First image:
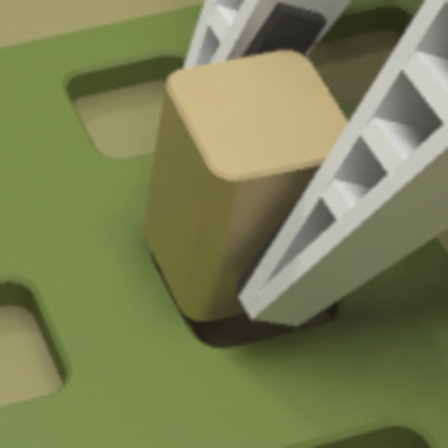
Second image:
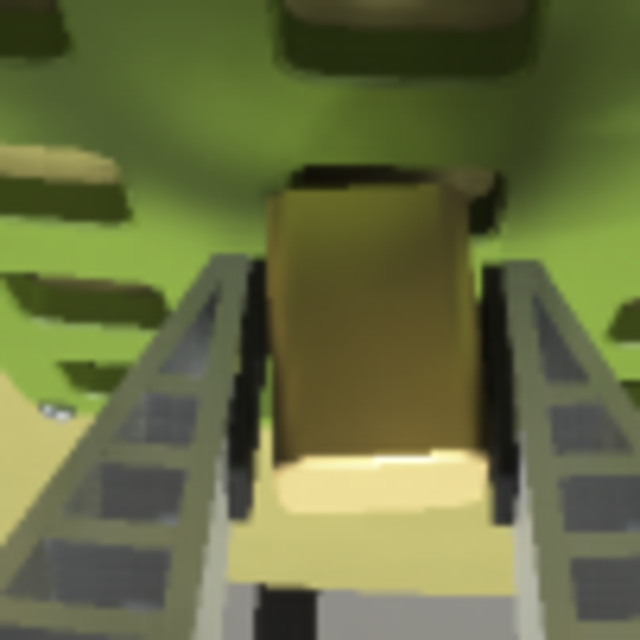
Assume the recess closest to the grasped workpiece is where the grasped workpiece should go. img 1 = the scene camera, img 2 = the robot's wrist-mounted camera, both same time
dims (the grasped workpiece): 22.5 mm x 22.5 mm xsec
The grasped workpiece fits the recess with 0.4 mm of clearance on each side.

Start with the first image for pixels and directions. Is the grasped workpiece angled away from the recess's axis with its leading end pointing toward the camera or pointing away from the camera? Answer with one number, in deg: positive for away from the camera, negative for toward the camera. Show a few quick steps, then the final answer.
If it were straight, the grasped workpiece would be seen about 44° from end-on
It's seen about 41° from end-on
Its back end leans 44 - 41 = 3° toward the camera, so its leading end points away from the camera
Final answer: +3
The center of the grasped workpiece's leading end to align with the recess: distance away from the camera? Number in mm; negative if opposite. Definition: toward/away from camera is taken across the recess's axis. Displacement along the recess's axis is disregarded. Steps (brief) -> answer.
The first image: leading end at (227, 257), recess at (246, 277)
The second image: leading end at (366, 225), recess at (397, 209)
Let g be the gap along the axis, d the offset away from the first image's camera, and s the offset to the right in the first image
s ≈ -3.1 mm
In the first image it looks 2.7 mm out along the axis: 0.68 g + 0.73 d + 0.01 s = 2.7
In the second image it looks 2.0 mm out along the axis: 0.92 g - 0.18 d - 0.33 s = 2.0
Solving: g = 1.5 mm, d = 2.3 mm
Final answer: -2.3
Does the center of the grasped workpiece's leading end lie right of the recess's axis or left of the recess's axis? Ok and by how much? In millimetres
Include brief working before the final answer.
Leading end at (227, 257), recess at (246, 277)
Gap along the axis ≈ 1.5 mm
Pushed straight in, it lands at (227, 263)
Its miss has a component of 20.5 px left
Scale that way ≈ 6.52 px/mm
Offset = 20.5 / 6.52 = 3.1 mm
Final answer: 3.1 mm left
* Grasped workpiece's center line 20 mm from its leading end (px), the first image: (248, 169)
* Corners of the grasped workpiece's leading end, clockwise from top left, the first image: (139, 220), (263, 194), (319, 295), (189, 324)
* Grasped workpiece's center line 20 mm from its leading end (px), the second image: (375, 384)
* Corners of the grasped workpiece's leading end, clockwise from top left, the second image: (269, 188), (462, 180), (452, 256), (278, 263)
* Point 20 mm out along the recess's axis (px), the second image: (393, 371)
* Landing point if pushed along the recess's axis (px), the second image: (366, 213)
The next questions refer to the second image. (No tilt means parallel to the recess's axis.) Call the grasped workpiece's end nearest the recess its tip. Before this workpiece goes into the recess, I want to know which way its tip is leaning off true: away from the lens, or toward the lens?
Away from the lens
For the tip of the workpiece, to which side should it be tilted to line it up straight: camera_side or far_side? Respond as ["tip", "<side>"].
["tip", "camera_side"]
